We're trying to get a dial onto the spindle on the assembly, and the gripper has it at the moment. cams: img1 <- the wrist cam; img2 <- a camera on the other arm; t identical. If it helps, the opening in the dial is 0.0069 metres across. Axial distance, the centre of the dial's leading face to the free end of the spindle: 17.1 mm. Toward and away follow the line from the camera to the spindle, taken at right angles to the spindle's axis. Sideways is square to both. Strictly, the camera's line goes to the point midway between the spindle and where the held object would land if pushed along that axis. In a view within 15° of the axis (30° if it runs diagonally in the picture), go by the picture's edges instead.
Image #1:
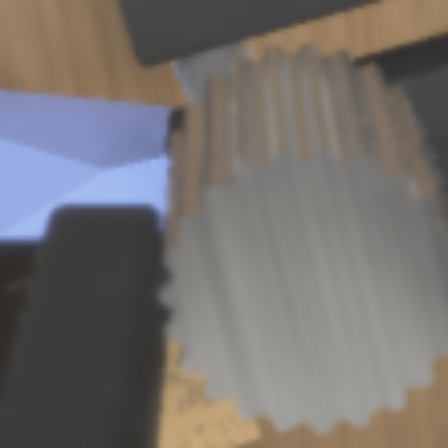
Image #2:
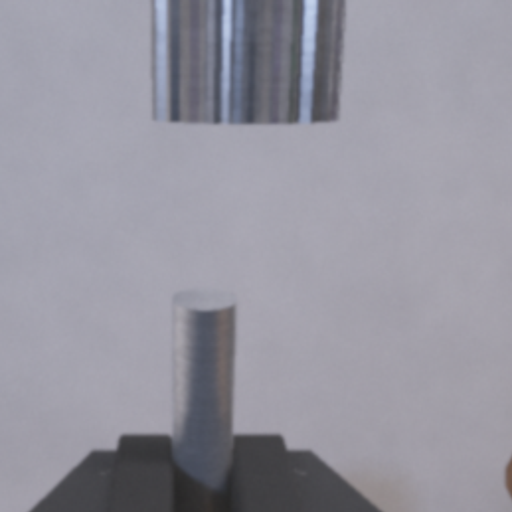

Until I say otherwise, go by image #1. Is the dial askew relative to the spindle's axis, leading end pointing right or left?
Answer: Right
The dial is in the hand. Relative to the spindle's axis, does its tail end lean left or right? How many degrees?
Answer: Left, 7.4°
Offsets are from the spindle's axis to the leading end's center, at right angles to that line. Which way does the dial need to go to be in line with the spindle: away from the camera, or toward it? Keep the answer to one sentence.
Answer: It needs to go away from the camera.
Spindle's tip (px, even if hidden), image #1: (260, 148)
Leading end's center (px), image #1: (298, 170)
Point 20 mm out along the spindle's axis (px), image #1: (308, 236)
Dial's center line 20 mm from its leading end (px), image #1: (313, 289)
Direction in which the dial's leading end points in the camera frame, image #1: [0.01, -0.36, 0.93]
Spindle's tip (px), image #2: (204, 298)
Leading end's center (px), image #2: (244, 119)
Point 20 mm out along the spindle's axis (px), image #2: (207, 83)
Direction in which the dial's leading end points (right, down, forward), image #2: [0.00, 0.92, 0.40]
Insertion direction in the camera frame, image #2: [0.00, 0.85, 0.52]
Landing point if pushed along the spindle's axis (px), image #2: (238, 301)
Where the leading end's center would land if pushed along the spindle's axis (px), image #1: (258, 101)
